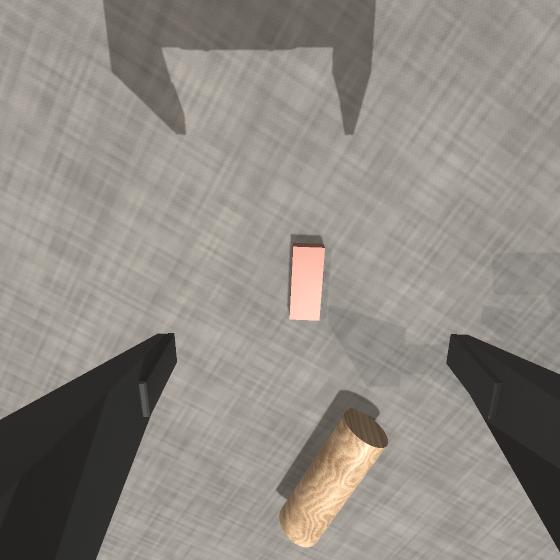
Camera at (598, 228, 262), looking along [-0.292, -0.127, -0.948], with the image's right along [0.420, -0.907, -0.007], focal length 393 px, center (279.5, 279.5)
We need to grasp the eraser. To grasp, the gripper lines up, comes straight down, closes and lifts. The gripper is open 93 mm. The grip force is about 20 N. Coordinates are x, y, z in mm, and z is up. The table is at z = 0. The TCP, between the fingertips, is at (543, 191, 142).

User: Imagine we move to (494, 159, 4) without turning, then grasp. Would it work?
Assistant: No.

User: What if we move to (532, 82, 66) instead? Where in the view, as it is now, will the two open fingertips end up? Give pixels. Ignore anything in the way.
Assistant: (384, 371) and (547, 372)

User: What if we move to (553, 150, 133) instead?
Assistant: (295, 357) and (548, 359)

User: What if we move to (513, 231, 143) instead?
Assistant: (40, 375) and (305, 377)

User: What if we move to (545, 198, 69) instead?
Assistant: (201, 270) and (382, 270)

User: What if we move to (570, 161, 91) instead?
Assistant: (288, 271) and (493, 271)

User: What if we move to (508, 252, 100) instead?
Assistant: (48, 314) and (254, 315)

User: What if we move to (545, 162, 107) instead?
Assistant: (261, 329) and (475, 330)
